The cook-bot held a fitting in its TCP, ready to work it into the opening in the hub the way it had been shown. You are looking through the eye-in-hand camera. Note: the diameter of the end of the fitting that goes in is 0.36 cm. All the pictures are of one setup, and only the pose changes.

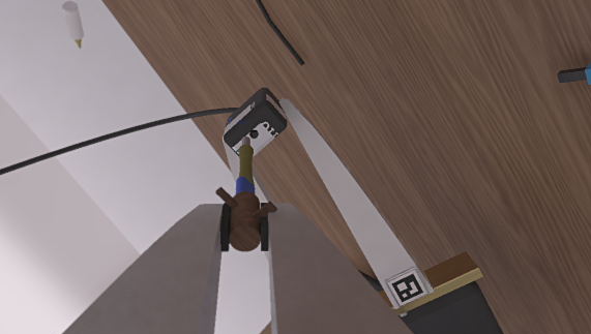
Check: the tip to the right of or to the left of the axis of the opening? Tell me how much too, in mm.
Left, 3.3 mm

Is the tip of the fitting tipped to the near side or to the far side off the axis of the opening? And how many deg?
Near side, 7.2 degrees

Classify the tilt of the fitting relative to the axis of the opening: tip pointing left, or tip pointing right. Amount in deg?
Left, 0.8 degrees
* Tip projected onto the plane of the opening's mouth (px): (246, 125)
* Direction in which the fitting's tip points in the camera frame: [-0.03, -0.53, 0.85]
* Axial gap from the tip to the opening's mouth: 21.5 mm

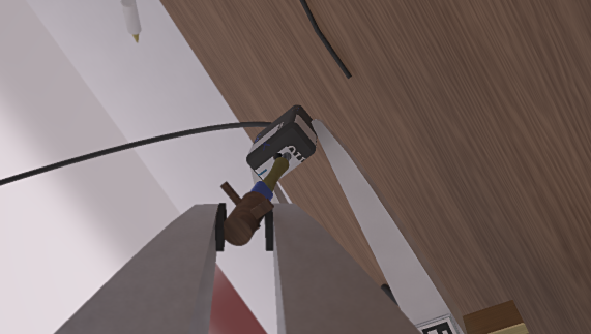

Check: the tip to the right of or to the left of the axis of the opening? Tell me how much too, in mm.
Right, 3.3 mm

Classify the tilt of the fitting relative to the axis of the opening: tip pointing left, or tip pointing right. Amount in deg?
Right, 7.1 degrees
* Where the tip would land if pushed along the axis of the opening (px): (287, 155)
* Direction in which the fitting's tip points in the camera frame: [0.24, -0.41, 0.88]
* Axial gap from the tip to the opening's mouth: 0.5 mm

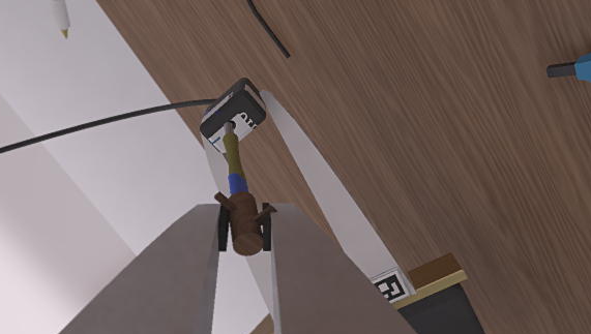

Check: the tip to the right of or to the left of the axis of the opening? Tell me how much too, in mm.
Left, 0.5 mm

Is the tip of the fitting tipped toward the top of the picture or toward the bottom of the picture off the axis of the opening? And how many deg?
Up, 14.3 degrees

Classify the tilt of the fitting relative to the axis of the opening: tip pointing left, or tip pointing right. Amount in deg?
Left, 7.0 degrees
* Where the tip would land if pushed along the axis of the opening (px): (229, 115)
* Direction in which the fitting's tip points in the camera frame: [-0.15, -0.62, 0.77]
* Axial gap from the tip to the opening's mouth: 16.1 mm

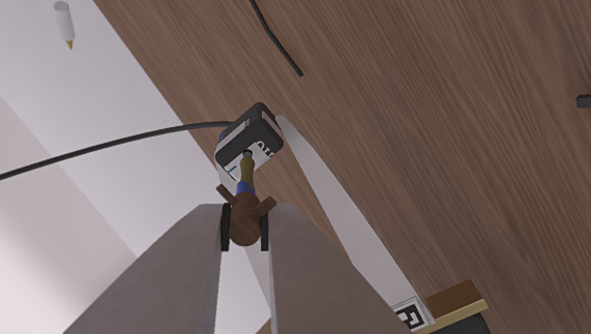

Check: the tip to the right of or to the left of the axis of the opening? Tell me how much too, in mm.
0.0 mm

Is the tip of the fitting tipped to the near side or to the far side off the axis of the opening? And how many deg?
0.0 degrees

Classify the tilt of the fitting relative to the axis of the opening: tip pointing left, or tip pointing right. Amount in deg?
0.0 degrees
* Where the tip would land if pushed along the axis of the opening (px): (247, 153)
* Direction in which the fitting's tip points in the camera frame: [-0.03, -0.42, 0.91]
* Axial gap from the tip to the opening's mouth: 1.8 mm

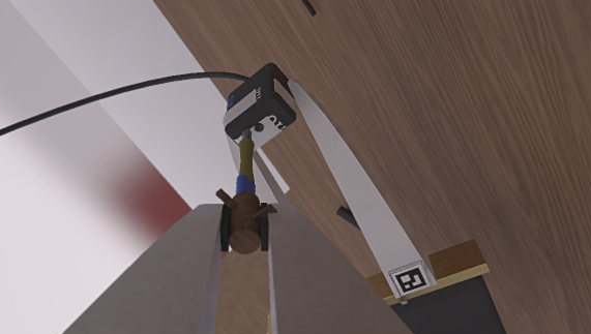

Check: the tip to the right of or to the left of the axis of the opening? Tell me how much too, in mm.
Left, 4.9 mm

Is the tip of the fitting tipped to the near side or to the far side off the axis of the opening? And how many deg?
Far side, 2.2 degrees

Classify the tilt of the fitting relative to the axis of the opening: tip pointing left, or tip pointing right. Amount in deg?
Left, 0.2 degrees
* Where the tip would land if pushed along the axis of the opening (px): (247, 132)
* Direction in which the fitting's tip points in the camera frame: [-0.03, -0.58, 0.82]
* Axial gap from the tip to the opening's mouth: 0.2 mm

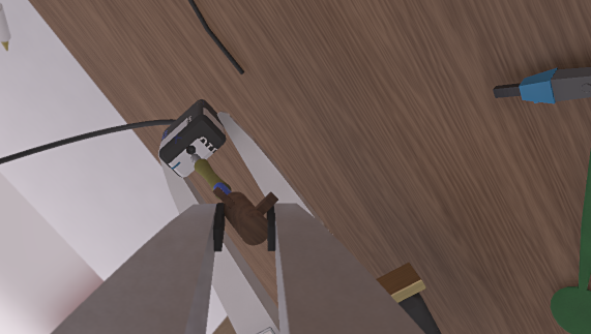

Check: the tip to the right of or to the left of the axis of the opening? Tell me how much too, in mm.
Right, 1.5 mm

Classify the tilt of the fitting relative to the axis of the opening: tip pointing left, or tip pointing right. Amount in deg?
Left, 14.8 degrees
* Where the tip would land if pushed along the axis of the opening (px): (194, 148)
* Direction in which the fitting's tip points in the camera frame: [-0.38, -0.39, 0.84]
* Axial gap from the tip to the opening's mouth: 11.7 mm
